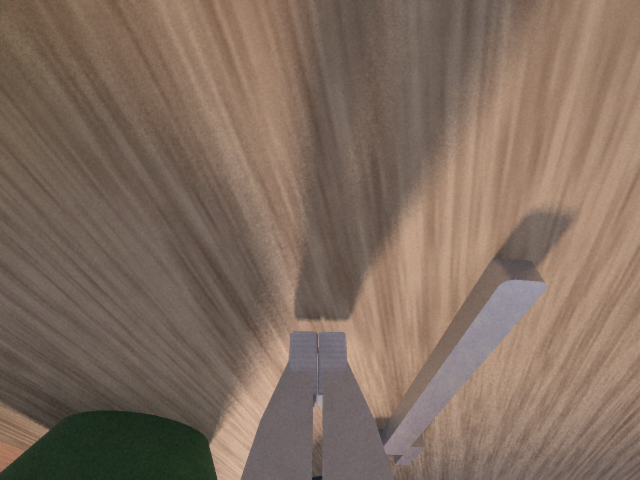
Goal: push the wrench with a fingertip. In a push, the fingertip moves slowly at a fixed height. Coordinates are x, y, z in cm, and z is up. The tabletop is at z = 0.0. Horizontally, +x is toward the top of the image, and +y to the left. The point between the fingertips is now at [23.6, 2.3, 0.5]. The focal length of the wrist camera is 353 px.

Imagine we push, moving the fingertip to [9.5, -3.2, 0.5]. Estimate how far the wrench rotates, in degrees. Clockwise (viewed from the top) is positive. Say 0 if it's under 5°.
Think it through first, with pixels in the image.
The push goes from [318, 338] to [404, 457].
In the image, it goes mostly down.
The center of mass is at [421, 404].
The push's line passes left of the center of mass.
Pushing down, left of the center of mass, turns it counterclockwise.
Answer: -18
